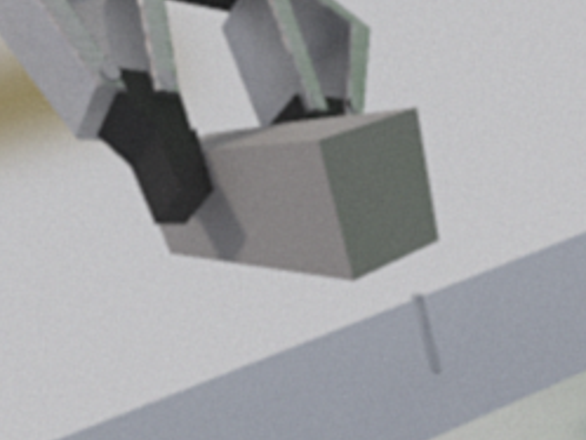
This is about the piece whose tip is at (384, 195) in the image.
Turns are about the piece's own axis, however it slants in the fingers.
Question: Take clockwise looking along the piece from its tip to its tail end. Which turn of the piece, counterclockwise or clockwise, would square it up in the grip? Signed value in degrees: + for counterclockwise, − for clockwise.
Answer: -16
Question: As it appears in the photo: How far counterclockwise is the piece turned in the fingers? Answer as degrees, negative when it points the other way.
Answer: 16
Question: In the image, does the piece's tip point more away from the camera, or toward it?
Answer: Toward
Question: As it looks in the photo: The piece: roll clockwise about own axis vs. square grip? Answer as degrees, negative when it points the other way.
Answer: -16
